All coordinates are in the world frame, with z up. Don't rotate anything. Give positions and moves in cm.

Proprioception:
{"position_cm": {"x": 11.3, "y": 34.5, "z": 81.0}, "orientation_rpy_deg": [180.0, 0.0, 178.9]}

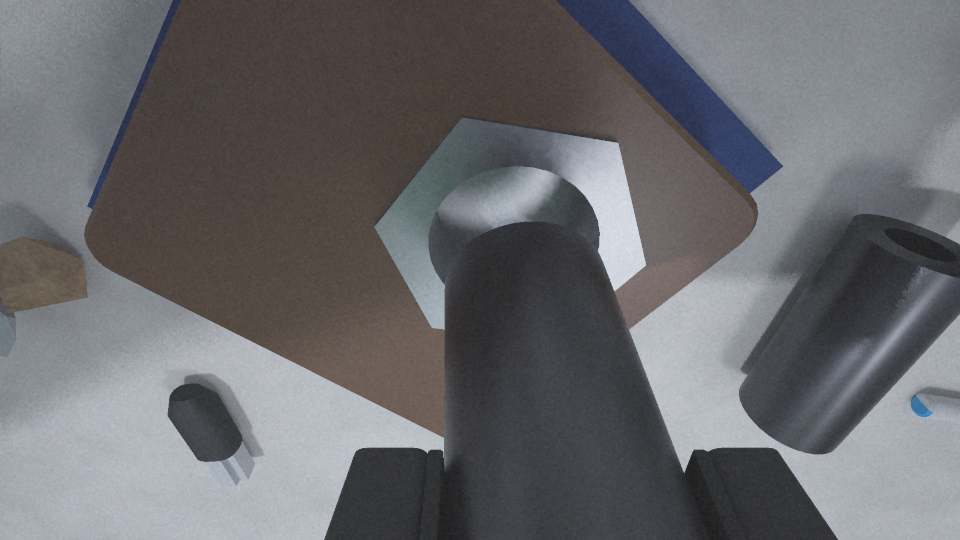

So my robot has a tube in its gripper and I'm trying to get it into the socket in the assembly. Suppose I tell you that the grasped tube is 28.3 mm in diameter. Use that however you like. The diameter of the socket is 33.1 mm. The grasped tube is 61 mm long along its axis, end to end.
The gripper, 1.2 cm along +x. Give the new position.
{"x": 12.5, "y": 34.5, "z": 81.0}
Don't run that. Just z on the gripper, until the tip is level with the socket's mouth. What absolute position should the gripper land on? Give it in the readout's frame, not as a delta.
{"x": 11.3, "y": 34.5, "z": 79.9}
